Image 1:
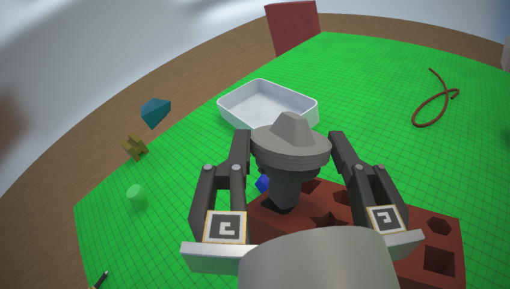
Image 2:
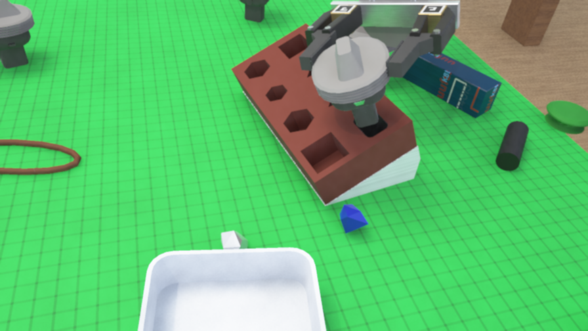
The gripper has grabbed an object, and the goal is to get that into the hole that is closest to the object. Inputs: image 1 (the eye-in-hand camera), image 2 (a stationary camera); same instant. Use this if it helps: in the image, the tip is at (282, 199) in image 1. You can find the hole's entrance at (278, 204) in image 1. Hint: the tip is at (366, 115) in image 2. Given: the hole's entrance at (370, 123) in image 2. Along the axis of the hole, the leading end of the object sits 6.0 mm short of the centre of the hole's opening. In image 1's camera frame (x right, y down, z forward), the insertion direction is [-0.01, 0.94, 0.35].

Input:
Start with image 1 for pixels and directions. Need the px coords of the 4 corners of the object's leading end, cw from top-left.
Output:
(266, 194), (283, 190), (298, 204), (281, 210)
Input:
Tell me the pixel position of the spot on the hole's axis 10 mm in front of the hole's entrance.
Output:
(278, 194)
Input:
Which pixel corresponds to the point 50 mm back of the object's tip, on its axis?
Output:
(290, 139)
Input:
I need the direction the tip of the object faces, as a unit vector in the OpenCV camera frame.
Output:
[-0.06, 0.92, 0.38]
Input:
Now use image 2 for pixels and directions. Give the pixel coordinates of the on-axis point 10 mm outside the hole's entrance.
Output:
(367, 114)
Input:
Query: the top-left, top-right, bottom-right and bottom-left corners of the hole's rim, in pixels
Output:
(352, 120), (371, 108), (389, 125), (369, 138)
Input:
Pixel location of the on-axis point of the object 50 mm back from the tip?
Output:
(350, 65)
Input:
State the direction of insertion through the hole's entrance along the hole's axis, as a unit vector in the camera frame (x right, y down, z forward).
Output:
[0.31, 0.58, 0.75]
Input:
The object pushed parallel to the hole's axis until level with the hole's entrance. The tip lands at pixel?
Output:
(367, 120)
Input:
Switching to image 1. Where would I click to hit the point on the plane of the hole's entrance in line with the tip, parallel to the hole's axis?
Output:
(281, 205)
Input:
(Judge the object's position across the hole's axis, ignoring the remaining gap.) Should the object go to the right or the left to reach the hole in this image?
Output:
The left
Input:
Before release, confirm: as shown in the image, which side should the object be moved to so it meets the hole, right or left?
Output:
Left
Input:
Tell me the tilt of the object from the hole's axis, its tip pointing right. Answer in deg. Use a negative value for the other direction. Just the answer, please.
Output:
-3
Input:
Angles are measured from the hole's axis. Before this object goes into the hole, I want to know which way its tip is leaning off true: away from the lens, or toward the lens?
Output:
Away from the lens
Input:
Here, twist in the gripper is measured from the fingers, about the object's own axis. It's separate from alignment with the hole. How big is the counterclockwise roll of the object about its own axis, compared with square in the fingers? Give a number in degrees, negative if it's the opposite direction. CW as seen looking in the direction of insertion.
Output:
27
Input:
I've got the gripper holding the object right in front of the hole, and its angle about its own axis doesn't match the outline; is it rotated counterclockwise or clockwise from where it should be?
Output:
It's rotated 25° clockwise from where it should be.
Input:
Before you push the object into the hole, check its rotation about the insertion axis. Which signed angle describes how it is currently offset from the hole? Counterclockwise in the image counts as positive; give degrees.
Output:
-25°
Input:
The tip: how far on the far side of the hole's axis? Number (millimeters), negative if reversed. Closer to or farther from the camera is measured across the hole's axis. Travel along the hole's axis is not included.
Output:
-1.8
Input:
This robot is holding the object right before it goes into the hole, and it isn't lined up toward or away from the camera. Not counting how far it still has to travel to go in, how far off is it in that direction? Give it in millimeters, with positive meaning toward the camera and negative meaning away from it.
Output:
+1.8 mm
